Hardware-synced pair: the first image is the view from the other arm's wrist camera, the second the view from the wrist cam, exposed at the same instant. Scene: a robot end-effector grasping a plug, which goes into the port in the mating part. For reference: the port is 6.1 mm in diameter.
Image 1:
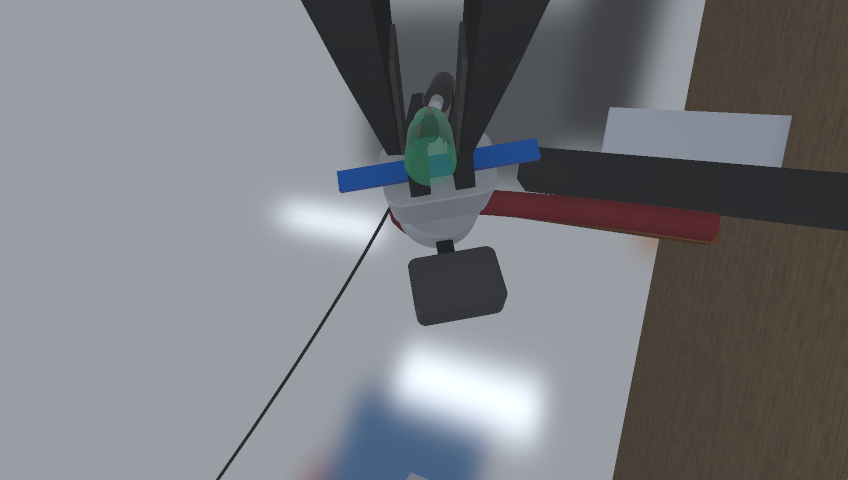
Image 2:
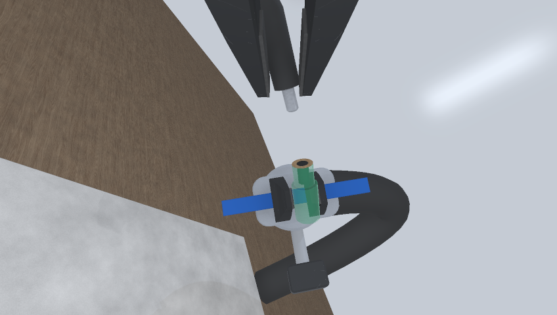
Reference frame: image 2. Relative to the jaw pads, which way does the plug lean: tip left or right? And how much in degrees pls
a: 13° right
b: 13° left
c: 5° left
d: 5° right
a
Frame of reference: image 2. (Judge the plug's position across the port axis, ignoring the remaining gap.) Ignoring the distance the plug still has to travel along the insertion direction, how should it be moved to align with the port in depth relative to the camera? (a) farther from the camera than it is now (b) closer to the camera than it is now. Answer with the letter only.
a
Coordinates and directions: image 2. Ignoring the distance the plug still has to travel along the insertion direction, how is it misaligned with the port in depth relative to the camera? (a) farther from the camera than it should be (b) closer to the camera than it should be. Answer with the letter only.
b
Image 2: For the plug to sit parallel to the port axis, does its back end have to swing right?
Yes
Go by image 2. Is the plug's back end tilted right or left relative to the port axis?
Left
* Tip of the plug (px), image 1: (434, 108)
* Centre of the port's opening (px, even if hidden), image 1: (429, 122)
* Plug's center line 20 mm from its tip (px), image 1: (439, 95)
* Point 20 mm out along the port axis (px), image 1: (429, 106)
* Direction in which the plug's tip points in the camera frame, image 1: [-0.13, 0.57, -0.81]
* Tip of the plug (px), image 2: (293, 110)
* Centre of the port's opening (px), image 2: (302, 163)
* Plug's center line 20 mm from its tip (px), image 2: (282, 65)
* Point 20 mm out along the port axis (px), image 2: (298, 126)
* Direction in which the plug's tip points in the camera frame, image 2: [0.26, 0.88, 0.41]
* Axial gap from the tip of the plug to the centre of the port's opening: 28.6 mm
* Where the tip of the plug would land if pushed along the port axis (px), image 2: (299, 166)
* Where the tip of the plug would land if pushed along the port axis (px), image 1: (435, 130)
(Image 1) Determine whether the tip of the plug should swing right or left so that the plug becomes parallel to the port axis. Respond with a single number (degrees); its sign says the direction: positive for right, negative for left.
7
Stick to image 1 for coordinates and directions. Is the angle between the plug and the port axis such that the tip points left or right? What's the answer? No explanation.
Left
